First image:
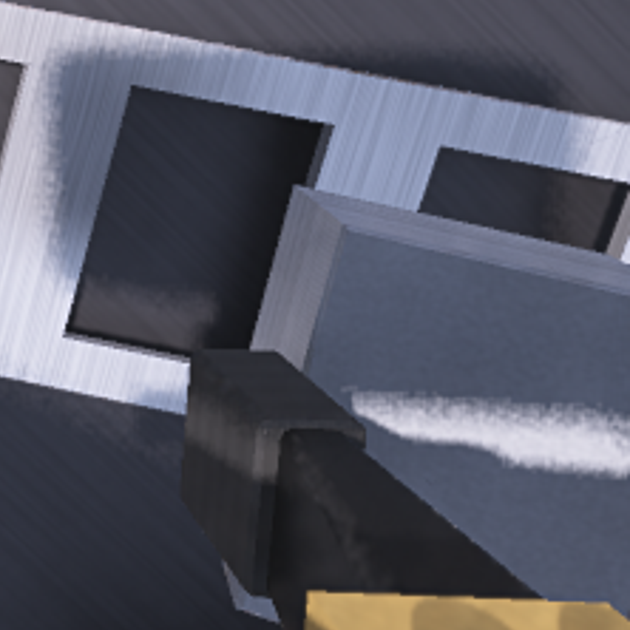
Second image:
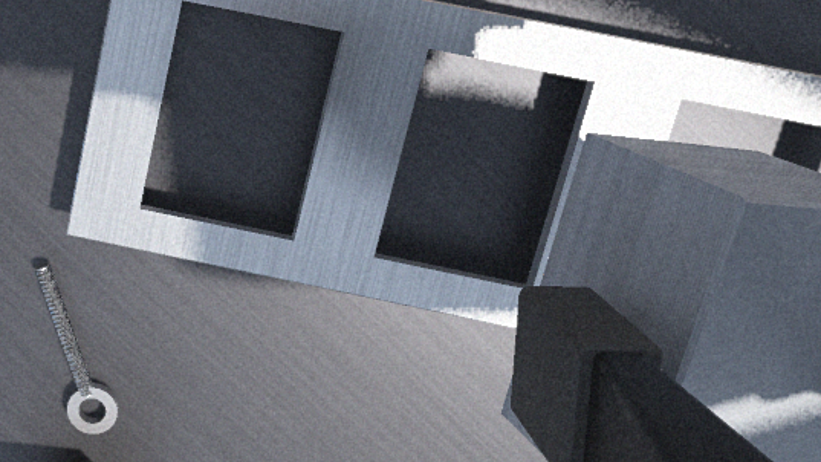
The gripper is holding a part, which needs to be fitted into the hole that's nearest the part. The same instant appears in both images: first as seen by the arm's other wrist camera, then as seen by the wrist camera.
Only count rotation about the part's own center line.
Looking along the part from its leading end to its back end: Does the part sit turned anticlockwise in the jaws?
yes

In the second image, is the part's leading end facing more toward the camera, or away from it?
away

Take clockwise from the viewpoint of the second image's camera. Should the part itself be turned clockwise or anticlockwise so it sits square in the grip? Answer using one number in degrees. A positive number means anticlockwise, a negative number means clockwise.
11

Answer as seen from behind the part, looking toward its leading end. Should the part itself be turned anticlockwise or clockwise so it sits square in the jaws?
anticlockwise
